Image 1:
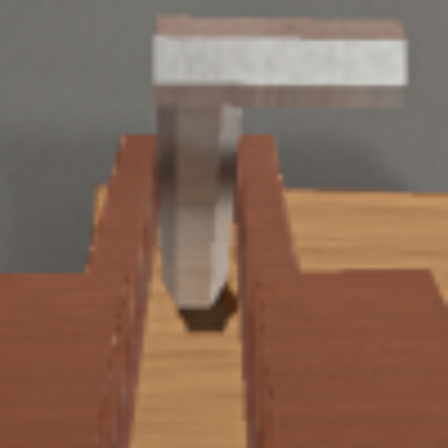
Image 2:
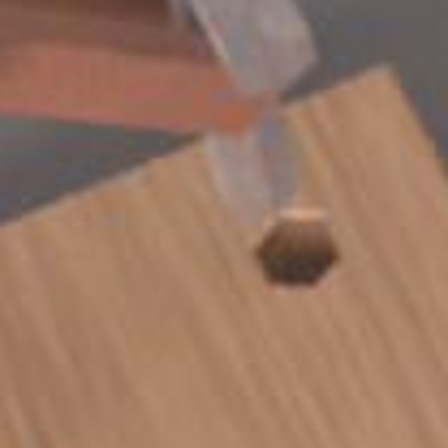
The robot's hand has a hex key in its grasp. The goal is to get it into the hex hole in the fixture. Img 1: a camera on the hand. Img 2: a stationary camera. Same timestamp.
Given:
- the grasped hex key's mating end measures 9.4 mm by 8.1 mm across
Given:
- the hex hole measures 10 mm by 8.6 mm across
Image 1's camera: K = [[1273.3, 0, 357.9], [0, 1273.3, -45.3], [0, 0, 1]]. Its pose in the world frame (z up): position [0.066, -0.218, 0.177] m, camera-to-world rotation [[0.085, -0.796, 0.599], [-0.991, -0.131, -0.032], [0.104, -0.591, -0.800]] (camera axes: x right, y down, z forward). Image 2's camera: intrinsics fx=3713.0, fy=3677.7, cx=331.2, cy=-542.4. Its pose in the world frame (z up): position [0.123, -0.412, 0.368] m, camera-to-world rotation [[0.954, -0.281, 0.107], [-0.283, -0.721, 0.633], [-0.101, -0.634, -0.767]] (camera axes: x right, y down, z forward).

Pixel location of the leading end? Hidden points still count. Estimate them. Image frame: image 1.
[193, 281]
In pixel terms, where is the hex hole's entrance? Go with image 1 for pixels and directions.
[205, 301]
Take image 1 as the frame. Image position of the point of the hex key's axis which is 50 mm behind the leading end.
[199, 110]
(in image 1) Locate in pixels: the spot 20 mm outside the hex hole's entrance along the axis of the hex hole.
[207, 248]
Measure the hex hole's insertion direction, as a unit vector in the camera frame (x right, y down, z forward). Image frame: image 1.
[-0.10, 0.59, 0.80]
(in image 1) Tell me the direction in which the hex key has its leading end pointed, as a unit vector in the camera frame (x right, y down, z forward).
[-0.12, 0.59, 0.80]
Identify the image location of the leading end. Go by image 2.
[258, 187]
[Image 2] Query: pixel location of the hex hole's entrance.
[297, 248]
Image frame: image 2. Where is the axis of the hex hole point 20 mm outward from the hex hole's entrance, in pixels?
[277, 164]
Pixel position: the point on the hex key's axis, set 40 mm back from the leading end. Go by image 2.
[214, 5]
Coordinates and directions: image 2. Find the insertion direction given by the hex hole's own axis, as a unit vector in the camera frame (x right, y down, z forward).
[0.10, 0.63, 0.77]
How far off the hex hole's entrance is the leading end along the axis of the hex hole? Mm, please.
13.8 mm
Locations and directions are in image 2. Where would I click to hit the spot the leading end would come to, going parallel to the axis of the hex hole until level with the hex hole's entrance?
[272, 244]
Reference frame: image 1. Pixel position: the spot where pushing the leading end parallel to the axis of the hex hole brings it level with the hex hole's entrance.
[193, 316]
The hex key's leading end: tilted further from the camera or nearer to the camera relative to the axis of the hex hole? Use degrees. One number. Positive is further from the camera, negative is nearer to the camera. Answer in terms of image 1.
0
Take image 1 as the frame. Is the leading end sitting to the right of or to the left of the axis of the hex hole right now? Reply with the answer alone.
left
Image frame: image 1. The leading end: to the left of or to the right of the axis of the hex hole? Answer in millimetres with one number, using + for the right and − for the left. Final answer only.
-1.8
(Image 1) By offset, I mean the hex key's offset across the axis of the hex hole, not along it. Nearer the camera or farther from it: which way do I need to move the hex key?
Farther from it.
